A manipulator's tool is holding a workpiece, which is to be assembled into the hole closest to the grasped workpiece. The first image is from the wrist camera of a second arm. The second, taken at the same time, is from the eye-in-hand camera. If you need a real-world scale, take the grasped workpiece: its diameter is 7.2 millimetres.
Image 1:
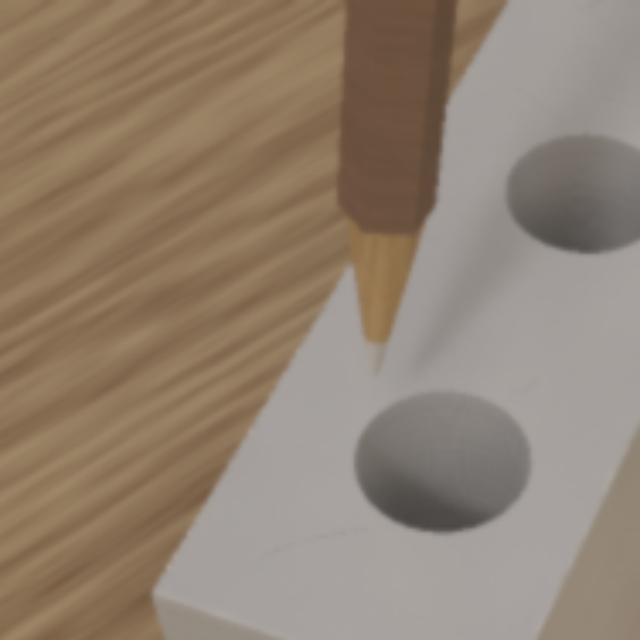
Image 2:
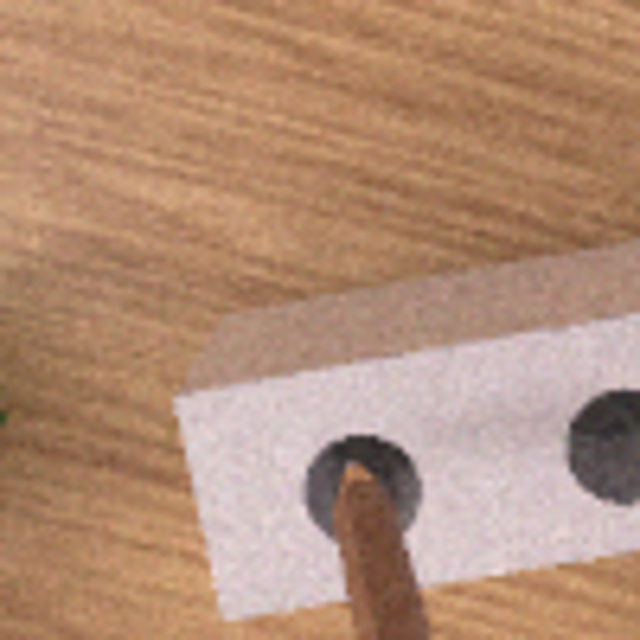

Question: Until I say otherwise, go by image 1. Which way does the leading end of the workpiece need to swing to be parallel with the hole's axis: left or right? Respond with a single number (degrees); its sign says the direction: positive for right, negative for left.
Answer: 7
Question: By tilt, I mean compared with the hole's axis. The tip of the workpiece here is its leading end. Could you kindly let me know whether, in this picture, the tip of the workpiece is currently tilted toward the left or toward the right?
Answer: The tip is tilted toward the left.
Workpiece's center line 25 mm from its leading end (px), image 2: [368, 529]
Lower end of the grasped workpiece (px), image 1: [373, 373]
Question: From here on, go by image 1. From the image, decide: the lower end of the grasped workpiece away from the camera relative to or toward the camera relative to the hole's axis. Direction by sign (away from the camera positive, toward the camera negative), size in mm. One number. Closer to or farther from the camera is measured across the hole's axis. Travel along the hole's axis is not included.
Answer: 2.9
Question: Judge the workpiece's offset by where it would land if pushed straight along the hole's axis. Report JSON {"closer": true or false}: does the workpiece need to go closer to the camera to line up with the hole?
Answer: {"closer": true}
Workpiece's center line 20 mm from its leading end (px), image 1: [389, 172]
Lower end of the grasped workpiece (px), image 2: [352, 462]
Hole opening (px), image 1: [443, 460]
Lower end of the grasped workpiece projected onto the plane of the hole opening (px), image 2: [356, 446]
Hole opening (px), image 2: [363, 492]
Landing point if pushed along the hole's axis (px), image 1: [379, 436]
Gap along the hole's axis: 8.1 mm
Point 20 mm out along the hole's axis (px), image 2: [354, 536]
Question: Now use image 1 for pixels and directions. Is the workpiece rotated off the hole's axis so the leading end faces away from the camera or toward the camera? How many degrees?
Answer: 4° toward
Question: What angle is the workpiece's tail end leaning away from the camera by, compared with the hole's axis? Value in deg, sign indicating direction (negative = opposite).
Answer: 4
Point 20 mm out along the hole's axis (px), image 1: [435, 292]
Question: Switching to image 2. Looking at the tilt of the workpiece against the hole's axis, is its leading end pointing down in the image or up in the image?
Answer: Up
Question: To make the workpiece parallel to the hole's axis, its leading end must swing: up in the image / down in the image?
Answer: Down
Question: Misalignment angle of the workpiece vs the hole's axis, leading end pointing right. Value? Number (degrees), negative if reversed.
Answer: -7
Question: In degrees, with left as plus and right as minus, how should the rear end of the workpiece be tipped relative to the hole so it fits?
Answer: +7°
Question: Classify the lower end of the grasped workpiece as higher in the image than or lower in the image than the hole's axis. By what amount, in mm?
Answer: 5.8 mm higher
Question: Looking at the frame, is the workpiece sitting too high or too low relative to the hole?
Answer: Too high
